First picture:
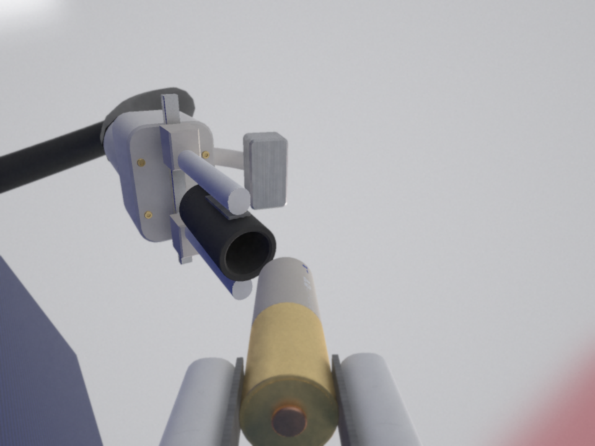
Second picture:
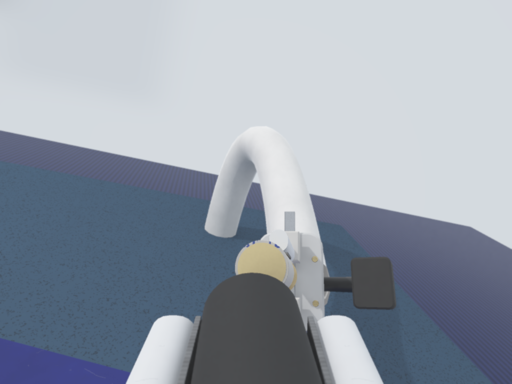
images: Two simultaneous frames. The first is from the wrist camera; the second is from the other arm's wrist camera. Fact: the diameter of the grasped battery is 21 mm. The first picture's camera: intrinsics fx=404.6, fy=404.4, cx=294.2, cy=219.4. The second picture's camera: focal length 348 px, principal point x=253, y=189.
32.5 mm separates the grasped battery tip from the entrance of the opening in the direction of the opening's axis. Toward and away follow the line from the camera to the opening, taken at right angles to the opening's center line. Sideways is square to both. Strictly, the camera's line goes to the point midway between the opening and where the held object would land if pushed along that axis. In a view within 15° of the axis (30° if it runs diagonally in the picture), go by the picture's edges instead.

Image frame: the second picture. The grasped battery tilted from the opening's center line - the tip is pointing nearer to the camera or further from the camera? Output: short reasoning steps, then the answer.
Tip at x=261, y=267
50 mm back along its center line: x=275, y=273
If it were straight, that would be at x=255, y=224
The difference has a component of 45.3 px further from the camera
At about 1.78 px/mm, that's 45.3 / 1.78 = 25.4 mm
Its back end leans asin(25.4 / 50) = 31° that way, so its tip points nearer to the camera
So: Nearer
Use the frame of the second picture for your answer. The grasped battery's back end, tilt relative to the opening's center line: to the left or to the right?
Right
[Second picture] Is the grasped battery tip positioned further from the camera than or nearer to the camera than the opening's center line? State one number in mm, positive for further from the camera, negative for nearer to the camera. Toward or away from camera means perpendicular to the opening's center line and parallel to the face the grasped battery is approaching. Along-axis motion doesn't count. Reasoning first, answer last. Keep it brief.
The second picture: tip at x=261, y=267, opening at x=251, y=316
The first picture: tip at x=285, y=282, opening at x=249, y=254
Let g be the gap along the axis, d the offset away from the second picture's camera, and s the offset to the right in the second picture
s ≈ 5.1 mm
In the second picture it looks 17.3 mm out along the axis: 0.55 g - 0.83 d + 0.04 s = 17.3
In the first picture it looks 2.7 mm across the axis (right is positive): -0.76 d + 0.66 s = 2.7
Solving: g = 32.4 mm, d = 0.9 mm
So: 0.9
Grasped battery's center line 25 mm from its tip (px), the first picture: x=286, y=314
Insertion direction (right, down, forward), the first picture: [-0.52, -0.40, 0.76]
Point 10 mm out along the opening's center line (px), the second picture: x=250, y=297
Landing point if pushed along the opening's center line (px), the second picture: x=268, y=316
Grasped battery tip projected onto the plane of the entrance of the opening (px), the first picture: x=248, y=244
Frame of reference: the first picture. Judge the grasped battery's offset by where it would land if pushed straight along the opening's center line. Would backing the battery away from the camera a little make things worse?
No
